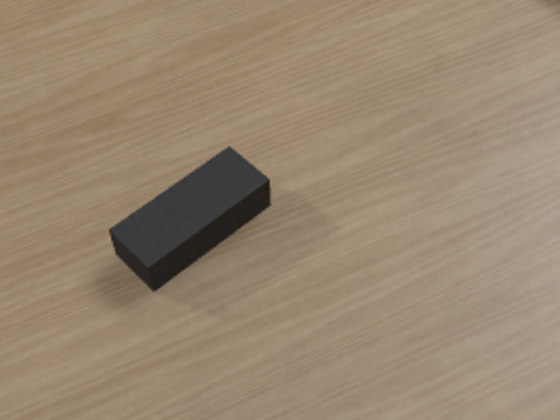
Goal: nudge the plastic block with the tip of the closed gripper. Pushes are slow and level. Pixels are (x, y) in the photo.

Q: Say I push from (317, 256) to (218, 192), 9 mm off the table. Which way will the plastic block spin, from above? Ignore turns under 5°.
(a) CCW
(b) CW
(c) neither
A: a
